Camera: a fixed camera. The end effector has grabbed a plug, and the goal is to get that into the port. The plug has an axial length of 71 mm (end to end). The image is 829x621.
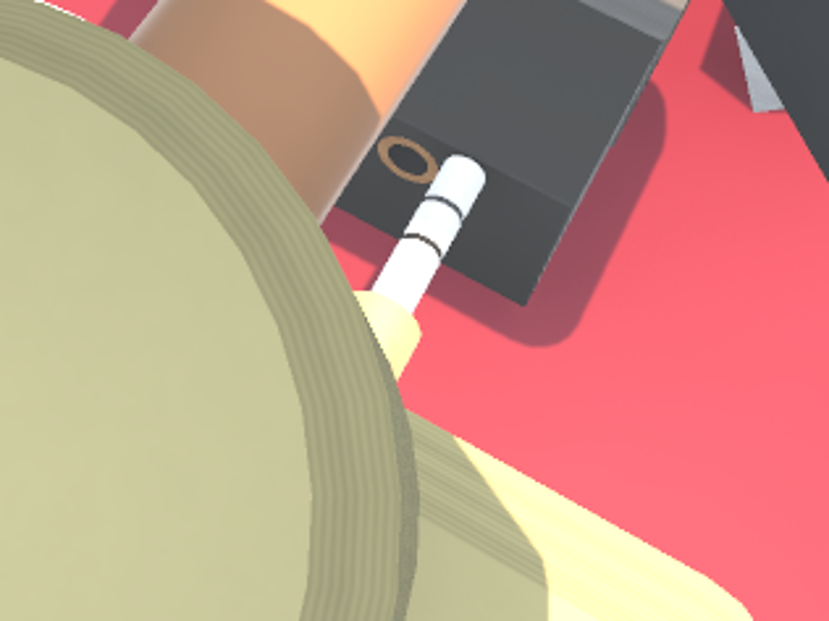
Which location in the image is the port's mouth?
(407, 159)
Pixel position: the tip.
(467, 167)
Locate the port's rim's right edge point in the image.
(427, 171)
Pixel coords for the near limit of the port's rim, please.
(413, 149)
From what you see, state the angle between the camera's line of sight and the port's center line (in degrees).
56
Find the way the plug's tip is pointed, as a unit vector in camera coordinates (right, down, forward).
[0.52, -0.63, 0.58]
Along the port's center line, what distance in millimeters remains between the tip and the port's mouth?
0 mm
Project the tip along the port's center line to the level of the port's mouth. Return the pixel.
(468, 166)
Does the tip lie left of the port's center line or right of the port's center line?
right
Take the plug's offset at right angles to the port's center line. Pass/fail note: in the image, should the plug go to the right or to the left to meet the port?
To the left
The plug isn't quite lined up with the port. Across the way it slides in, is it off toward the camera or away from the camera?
toward
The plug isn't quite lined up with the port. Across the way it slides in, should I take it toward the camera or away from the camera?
away
